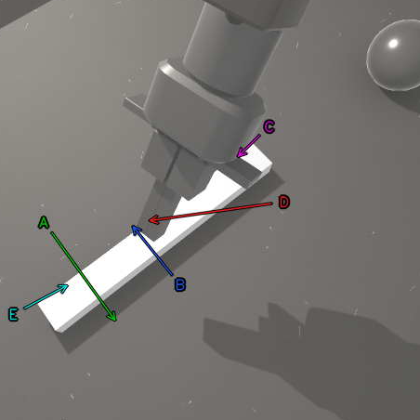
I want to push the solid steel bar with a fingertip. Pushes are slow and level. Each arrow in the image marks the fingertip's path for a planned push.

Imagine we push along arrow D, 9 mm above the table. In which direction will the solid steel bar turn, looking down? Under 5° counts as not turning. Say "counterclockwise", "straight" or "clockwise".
counterclockwise
